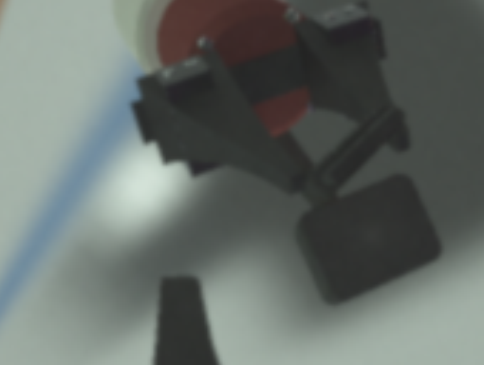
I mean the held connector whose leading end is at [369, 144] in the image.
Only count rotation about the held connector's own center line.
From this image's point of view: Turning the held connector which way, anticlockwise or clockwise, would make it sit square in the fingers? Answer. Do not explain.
clockwise
